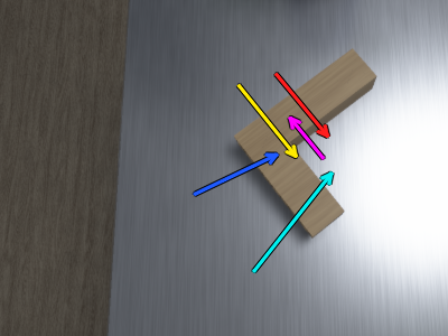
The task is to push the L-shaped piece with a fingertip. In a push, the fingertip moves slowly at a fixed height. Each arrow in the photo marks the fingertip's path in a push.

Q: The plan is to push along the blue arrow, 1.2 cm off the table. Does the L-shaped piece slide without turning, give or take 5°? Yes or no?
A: Yes
